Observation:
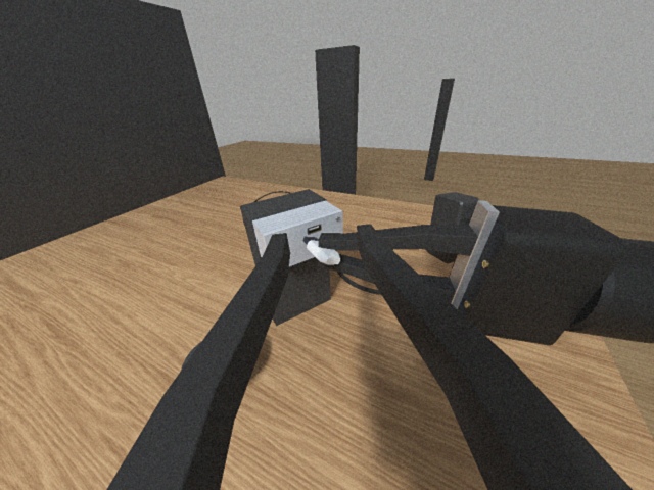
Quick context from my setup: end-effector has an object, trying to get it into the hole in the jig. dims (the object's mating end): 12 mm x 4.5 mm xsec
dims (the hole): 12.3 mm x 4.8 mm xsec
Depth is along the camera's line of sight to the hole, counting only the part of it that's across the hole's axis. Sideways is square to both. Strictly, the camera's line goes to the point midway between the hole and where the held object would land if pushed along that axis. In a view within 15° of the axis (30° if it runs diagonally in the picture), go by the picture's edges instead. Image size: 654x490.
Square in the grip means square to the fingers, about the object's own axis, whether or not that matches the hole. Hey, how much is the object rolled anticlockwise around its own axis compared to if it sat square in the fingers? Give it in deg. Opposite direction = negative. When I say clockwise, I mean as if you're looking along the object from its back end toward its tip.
-17
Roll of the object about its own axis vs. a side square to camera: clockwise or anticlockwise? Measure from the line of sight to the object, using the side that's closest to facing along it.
anticlockwise
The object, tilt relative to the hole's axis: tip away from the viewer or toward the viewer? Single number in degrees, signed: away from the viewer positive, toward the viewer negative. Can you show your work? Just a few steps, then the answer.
If it were straight, the object would be seen about 39° from end-on
It's seen about 37° from end-on
Its back end leans 39 - 37 = 2° toward the viewer, so its tip points away from the viewer
So: +2
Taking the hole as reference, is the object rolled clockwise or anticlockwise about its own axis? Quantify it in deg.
22° clockwise
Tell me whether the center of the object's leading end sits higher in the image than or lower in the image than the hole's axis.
lower
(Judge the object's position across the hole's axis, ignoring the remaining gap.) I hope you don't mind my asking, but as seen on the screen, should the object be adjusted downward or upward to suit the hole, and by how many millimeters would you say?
Upward, 9.0 mm
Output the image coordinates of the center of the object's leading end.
(309,239)
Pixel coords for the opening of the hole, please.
(314,229)
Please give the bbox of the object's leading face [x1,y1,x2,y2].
[302, 236, 316, 241]
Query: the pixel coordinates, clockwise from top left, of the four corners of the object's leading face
(303,236), (316,237), (314,241), (302,241)
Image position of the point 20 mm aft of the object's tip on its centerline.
(320,249)
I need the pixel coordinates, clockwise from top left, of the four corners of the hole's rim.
(307,228), (320,224), (320,229), (308,233)
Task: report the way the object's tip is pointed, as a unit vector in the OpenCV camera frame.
[-0.50, -0.43, 0.75]
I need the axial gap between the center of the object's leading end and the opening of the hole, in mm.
1.8
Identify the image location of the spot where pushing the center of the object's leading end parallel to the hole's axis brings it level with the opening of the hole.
(308,238)
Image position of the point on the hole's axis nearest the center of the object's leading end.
(315,230)
